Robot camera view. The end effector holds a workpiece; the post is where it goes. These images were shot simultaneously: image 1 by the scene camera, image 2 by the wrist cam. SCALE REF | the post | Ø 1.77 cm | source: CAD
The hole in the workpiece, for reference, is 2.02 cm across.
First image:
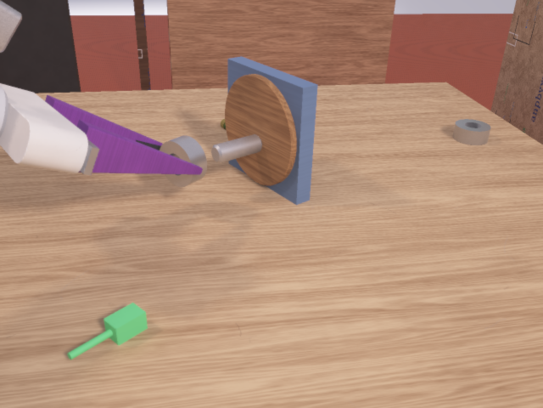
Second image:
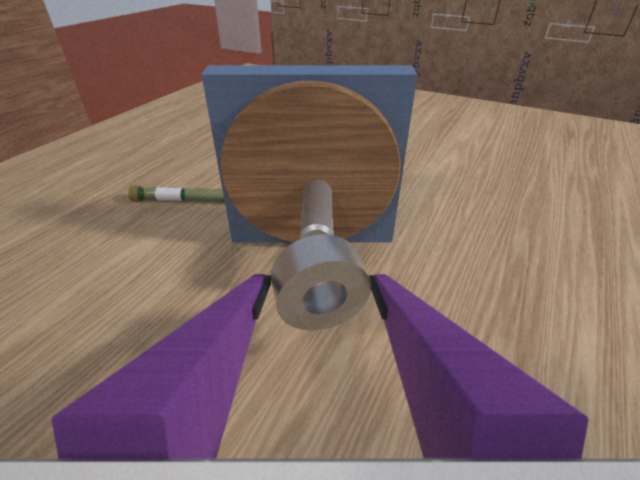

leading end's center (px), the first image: (190, 158)
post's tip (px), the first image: (215, 154)
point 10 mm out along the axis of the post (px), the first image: (206, 157)
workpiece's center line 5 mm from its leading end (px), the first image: (186, 159)
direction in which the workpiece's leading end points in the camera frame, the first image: [0.62, -0.36, 0.70]
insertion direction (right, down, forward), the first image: [0.79, -0.28, 0.55]
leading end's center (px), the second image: (315, 270)
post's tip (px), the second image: (316, 239)
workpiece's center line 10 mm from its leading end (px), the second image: (320, 285)
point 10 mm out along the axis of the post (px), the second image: (316, 252)
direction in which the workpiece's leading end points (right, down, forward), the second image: [-0.24, -0.61, 0.76]
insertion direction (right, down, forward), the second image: [0.00, -0.63, 0.78]
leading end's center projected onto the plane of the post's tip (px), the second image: (315, 235)
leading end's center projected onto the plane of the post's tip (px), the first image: (215, 151)
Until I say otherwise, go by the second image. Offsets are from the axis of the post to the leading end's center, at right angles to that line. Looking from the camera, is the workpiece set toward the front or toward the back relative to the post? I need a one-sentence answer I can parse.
It is set toward the front.
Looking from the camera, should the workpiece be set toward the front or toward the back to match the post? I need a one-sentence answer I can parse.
It should be set toward the back.
